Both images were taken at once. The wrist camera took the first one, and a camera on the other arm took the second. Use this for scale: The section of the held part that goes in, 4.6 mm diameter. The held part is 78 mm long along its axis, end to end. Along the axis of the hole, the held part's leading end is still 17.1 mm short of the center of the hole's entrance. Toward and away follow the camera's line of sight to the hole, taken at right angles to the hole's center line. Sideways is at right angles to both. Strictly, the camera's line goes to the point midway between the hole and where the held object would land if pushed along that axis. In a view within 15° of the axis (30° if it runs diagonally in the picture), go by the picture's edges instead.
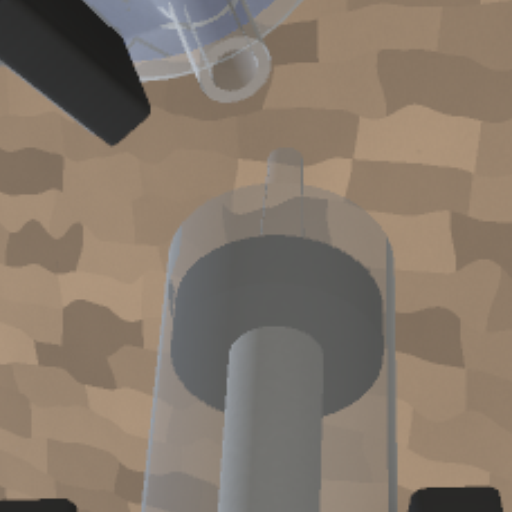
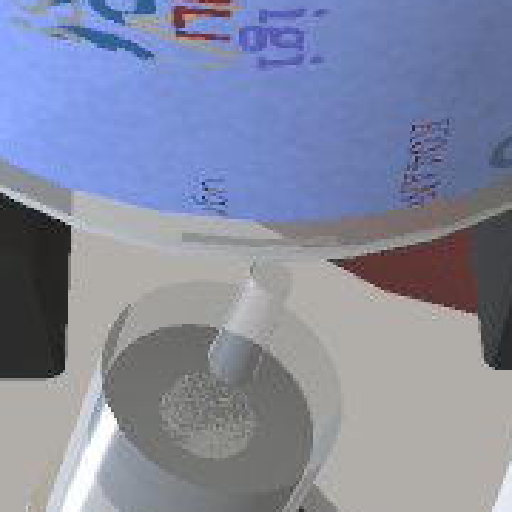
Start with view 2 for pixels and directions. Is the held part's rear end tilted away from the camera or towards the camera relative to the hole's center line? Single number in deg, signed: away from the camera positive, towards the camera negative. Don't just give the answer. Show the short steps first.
Leading end at (271, 275)
30 mm back along its center line: (186, 462)
If it were straight, that would be at (266, 415)
The difference has a component of 56.0 px towards the camera
At about 9.7 px/mm, that's 56.0 / 9.7 = 5.8 mm
Its rear end leans asin(5.8 / 30) = 11° that way, so its leading end points away from the camera
Final answer: -11
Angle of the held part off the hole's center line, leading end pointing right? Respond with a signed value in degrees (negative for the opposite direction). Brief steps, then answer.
Leading end at (271, 275)
30 mm back along its center line: (186, 462)
If it were straight, that would be at (266, 415)
The difference has a component of 77.0 px left
At about 10.15 px/mm, that's 77.0 / 10.15 = 7.6 mm
Its rear end leans asin(7.6 / 30) = 15° that way, so its leading end points right
Final answer: 15
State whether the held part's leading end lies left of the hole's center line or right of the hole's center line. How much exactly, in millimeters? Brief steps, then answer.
Leading end at (271, 275), hole at (259, 171)
Gap along the axis ≈ 17.1 mm
Pushed straight in, it lands at (275, 171)
Its miss has a component of 16.0 px right
Scale that way ≈ 13.05 px/mm
Offset = 16.0 / 13.05 = 1.2 mm
Final answer: 1.2 mm right
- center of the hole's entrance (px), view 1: (234, 70)
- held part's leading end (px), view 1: (285, 160)
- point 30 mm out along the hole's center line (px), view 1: (312, 249)
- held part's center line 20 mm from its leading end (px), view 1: (279, 299)
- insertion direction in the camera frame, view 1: [-0.26, -0.82, 0.51]
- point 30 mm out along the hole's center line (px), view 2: (255, 341)
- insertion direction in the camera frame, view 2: [0.00, -0.59, -0.81]
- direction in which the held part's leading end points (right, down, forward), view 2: [0.26, -0.71, -0.66]
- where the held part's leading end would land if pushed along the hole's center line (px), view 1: (242, 63)
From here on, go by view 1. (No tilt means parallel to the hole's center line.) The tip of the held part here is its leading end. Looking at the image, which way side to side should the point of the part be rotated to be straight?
Left
